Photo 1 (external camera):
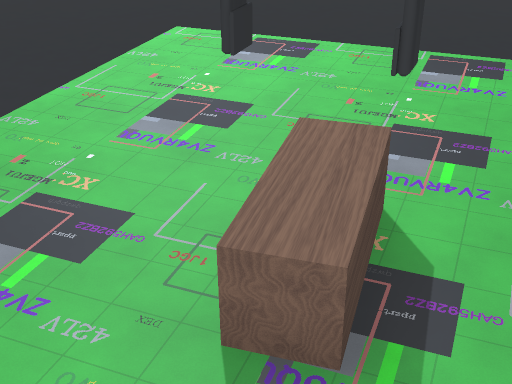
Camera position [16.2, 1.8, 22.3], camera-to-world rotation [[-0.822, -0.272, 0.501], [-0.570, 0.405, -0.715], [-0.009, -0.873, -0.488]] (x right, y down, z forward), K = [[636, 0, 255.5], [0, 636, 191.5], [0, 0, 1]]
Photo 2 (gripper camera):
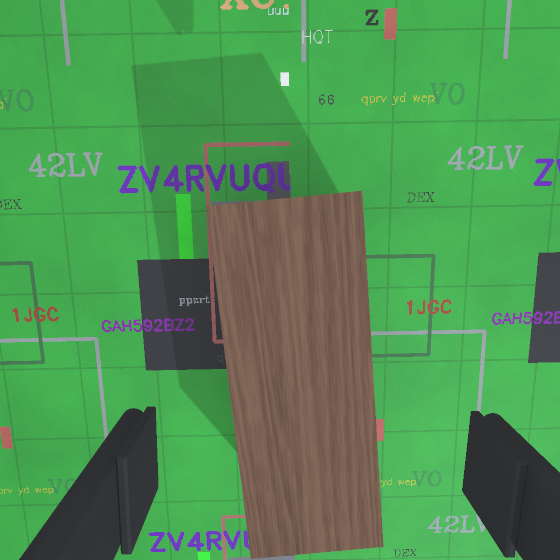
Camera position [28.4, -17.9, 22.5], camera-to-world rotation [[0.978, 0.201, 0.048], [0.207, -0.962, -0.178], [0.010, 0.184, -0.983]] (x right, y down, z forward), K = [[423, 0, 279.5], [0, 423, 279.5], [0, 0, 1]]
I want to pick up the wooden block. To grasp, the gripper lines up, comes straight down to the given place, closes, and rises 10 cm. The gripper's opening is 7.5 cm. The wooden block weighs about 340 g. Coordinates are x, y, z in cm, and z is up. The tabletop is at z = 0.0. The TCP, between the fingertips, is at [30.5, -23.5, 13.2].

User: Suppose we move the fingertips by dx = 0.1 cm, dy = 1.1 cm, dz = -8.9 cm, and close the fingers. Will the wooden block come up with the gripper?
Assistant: Yes
